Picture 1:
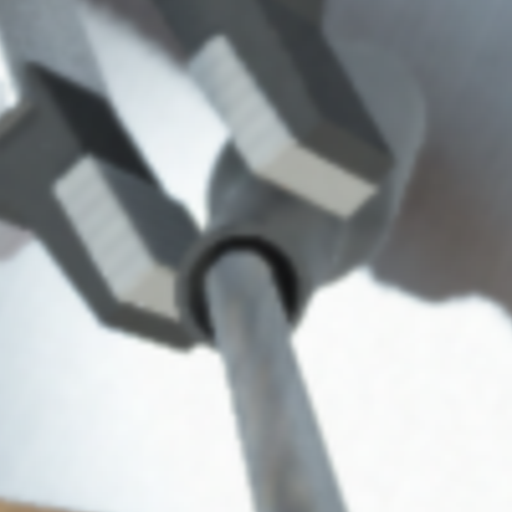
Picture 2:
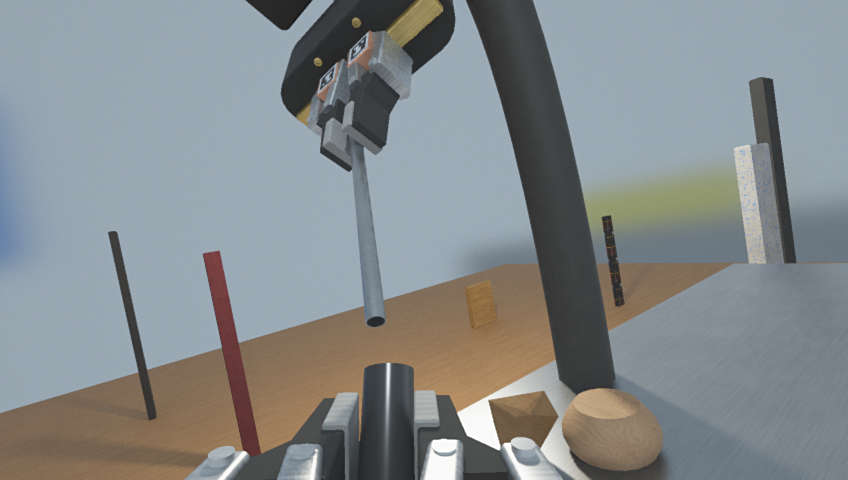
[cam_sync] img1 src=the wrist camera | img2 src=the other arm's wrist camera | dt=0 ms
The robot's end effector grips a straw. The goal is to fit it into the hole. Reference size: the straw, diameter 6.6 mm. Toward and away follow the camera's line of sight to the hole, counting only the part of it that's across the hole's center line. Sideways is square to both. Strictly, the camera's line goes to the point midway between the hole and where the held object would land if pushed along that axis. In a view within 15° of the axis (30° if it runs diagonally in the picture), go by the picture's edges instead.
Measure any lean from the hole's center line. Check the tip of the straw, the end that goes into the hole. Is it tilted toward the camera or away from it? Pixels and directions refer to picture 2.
Toward the camera
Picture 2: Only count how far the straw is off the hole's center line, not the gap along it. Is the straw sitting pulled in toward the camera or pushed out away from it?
Pulled in toward the camera, 2 mm.
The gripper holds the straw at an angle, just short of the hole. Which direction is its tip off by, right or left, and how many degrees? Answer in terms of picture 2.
Right, 7.7 degrees
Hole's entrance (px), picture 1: [243, 291]
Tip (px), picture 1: [239, 284]
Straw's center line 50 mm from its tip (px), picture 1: [285, 457]
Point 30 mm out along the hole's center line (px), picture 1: [193, 373]
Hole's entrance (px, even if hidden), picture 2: [389, 370]
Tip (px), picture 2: [375, 321]
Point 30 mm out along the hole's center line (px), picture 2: [390, 281]
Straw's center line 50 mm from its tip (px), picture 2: [364, 216]
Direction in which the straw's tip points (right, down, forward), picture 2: [0.18, 0.71, -0.69]
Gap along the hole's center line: 15 mm
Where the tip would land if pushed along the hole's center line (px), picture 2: [373, 368]
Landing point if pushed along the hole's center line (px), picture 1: [260, 250]
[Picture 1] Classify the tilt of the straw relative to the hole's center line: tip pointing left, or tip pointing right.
Left
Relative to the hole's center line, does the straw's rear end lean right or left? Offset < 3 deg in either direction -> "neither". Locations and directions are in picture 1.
Right
